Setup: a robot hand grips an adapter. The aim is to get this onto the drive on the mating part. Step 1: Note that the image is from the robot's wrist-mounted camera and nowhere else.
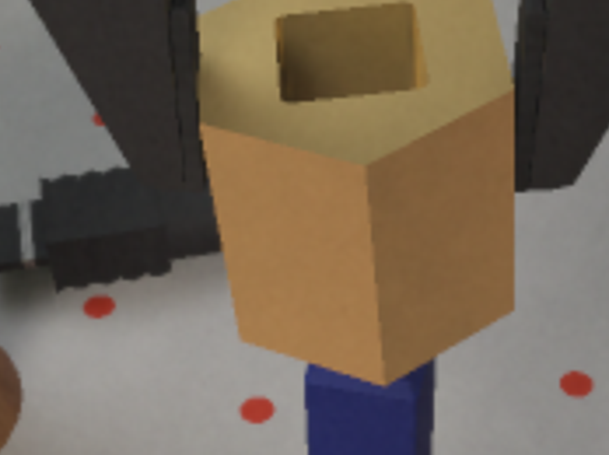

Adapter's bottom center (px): (370, 271)
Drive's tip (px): (371, 340)
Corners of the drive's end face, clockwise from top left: (335, 299), (428, 313), (409, 384), (313, 368)
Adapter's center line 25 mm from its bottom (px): (352, 80)
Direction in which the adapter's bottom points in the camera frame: [0.08, 0.71, 0.70]
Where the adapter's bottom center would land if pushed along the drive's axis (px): (370, 351)
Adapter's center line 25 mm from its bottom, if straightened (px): (369, 77)

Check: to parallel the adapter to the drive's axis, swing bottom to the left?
Yes

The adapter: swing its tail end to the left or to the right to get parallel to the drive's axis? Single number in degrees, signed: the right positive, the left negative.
4

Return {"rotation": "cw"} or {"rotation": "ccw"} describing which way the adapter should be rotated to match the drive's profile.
{"rotation": "cw"}

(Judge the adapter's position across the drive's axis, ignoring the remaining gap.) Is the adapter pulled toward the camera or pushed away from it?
pulled

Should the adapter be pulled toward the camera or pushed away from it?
pushed
